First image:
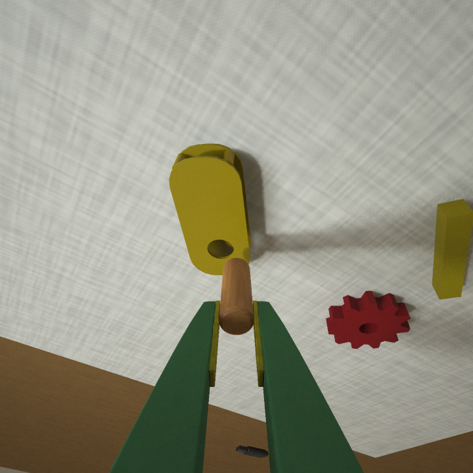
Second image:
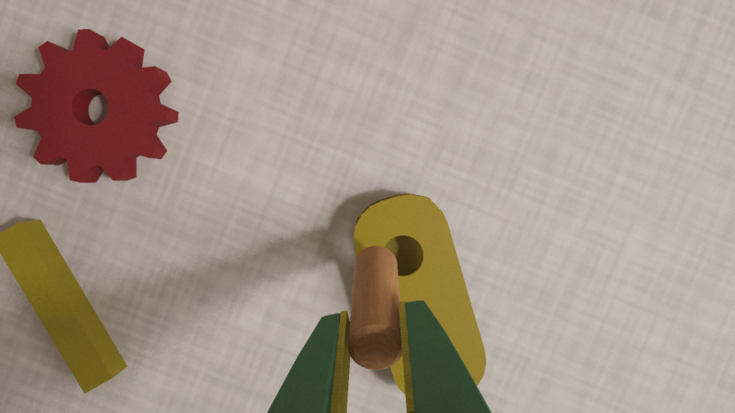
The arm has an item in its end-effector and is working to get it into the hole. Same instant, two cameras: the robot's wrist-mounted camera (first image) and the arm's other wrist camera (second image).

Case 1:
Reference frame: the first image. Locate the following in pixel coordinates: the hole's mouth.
(220,249)
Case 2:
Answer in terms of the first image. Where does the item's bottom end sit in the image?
(236,268)
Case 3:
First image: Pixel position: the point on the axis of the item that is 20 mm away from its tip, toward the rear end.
(236,288)
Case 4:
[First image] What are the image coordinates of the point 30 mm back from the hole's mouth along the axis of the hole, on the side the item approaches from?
(213,292)
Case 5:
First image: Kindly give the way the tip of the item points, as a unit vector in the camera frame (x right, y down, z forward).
[0.00, -0.38, 0.93]
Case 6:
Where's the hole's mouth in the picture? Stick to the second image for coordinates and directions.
(402,255)
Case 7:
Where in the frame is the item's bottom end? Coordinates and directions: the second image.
(375,262)
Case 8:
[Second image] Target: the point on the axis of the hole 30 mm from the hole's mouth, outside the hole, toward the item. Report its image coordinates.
(409,271)
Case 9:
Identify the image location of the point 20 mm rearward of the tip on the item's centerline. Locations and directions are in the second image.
(375,295)
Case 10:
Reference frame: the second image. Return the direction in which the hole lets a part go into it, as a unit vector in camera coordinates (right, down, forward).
[-0.01, -0.05, 1.00]
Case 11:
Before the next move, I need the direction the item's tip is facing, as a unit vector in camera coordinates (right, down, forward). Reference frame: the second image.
[0.00, -0.38, 0.93]
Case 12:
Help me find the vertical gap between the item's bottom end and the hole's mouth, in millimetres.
13 mm
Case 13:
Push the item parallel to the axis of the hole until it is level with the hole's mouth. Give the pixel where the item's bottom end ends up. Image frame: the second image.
(375,256)
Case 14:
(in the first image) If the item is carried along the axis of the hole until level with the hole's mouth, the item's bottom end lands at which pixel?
(238,252)
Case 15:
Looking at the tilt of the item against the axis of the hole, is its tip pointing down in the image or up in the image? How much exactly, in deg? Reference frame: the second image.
up, 19°
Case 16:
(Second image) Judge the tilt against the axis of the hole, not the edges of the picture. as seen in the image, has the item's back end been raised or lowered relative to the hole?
it's been lowered.
